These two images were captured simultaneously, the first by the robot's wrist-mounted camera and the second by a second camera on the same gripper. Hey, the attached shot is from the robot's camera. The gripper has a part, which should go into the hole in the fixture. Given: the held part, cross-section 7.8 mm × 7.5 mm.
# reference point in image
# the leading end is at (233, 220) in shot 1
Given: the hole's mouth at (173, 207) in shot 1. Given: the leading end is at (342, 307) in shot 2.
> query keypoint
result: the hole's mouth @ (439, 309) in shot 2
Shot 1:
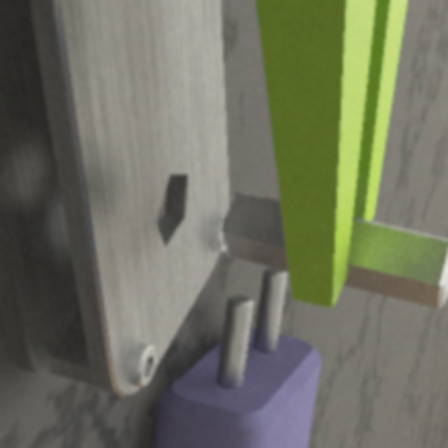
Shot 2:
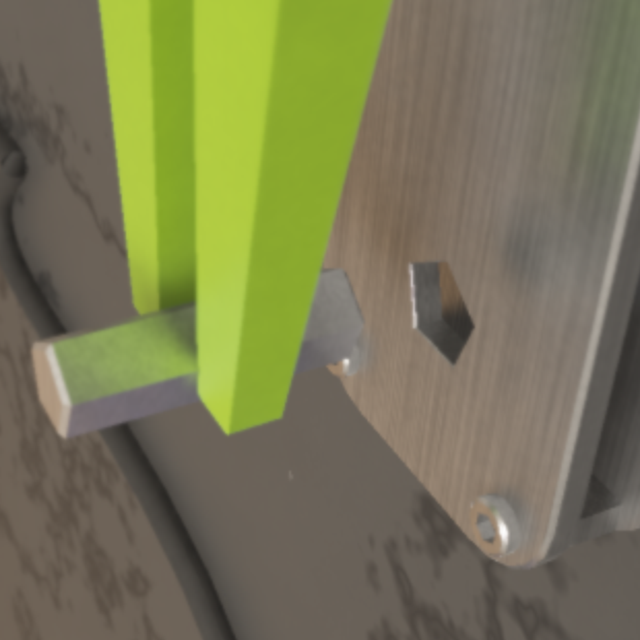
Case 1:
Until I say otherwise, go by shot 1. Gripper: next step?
Shift the part 2.3 mm farther from the camera. Then slide it straight in.
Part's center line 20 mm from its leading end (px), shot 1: (403, 261)
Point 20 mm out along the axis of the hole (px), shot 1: (336, 243)
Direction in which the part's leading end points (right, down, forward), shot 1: [-0.94, -0.22, 0.28]
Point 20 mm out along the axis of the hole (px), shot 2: (220, 374)
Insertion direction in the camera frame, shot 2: [0.92, -0.25, 0.32]
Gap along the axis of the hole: 8.2 mm
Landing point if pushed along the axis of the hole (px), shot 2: (429, 282)
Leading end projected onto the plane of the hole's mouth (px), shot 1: (166, 205)
